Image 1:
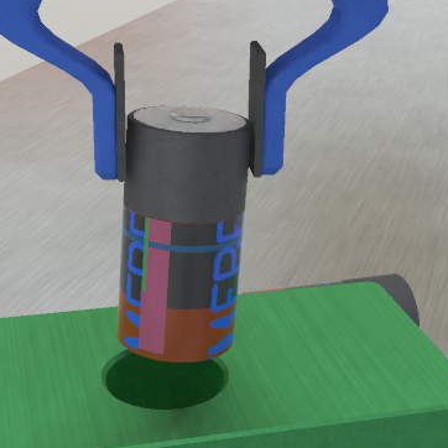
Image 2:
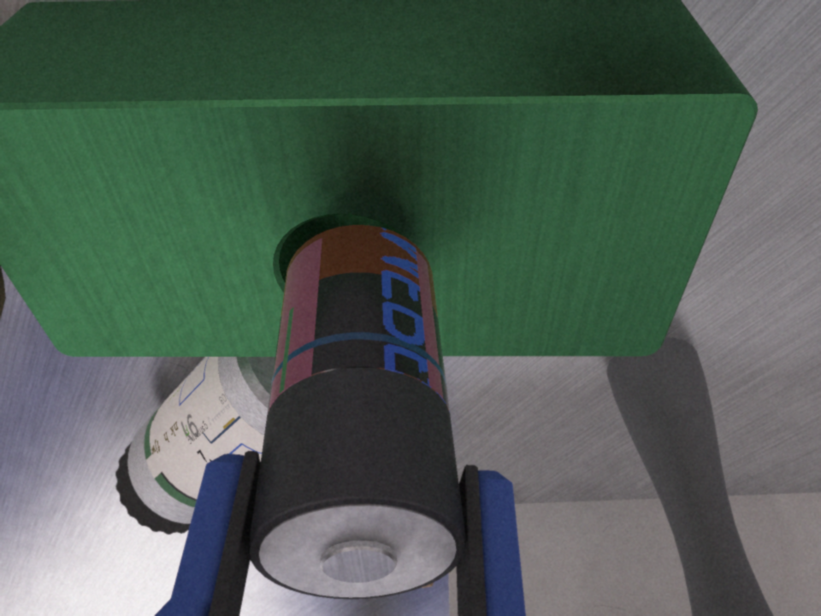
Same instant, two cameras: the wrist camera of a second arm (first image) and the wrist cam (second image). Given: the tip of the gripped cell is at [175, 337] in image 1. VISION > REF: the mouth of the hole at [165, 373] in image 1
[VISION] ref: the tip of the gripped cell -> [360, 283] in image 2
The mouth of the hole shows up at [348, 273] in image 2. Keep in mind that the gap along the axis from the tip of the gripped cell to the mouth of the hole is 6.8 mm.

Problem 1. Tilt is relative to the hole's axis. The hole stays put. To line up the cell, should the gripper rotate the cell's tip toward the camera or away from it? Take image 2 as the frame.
Rotate the tip 4° toward the camera.
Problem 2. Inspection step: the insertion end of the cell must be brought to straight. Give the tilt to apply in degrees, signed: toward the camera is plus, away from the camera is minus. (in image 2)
4°
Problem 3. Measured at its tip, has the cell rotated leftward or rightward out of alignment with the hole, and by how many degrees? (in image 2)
Leftward, 4°
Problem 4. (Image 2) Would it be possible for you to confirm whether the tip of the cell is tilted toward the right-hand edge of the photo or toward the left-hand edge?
It is tilted toward the left-hand edge.
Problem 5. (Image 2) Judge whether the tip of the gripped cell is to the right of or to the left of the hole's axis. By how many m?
right, 0.0024 m
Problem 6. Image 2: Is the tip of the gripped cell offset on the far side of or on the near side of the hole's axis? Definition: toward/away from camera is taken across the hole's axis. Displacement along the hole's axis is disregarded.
near side
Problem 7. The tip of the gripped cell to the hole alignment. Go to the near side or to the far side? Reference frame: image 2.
far side
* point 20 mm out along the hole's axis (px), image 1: [164, 292]
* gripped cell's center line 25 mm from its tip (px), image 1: [182, 231]
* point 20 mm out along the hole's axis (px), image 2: [337, 354]
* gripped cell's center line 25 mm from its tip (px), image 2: [359, 393]
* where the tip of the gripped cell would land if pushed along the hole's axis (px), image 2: [362, 258]
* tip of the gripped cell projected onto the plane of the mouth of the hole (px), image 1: [175, 363]
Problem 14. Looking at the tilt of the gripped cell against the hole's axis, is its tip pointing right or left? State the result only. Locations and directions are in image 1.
left
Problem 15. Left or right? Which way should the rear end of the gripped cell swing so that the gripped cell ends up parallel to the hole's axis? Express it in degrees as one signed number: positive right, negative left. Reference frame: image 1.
-3
